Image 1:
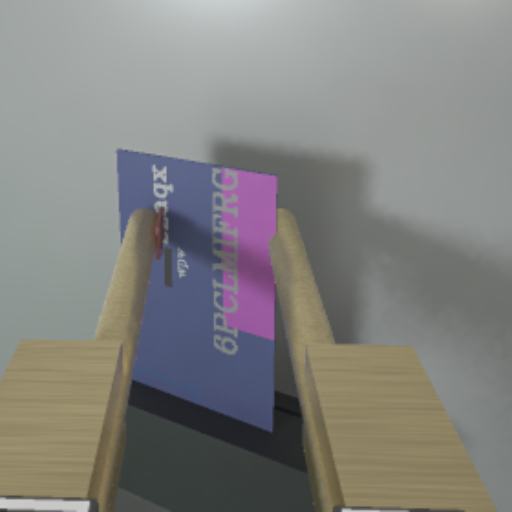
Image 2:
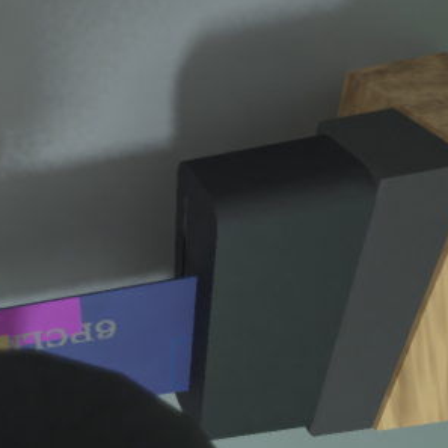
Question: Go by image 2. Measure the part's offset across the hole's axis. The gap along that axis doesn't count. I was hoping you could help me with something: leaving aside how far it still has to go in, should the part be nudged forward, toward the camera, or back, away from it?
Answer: forward
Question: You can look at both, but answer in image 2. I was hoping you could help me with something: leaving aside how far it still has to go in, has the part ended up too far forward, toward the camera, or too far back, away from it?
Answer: back
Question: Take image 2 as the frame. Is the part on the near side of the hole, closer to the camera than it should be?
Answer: No
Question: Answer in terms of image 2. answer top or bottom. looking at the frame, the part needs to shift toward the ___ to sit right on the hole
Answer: top
